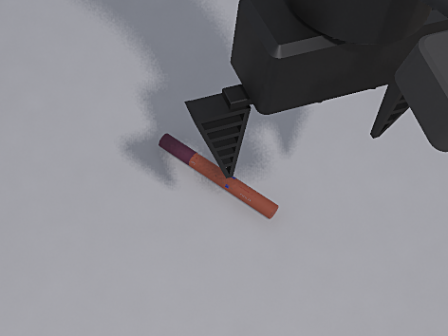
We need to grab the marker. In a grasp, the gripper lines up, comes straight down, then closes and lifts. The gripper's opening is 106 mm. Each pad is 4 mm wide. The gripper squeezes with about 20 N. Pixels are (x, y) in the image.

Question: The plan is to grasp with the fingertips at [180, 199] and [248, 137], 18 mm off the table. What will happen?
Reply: The fingers miss it, and close on air.
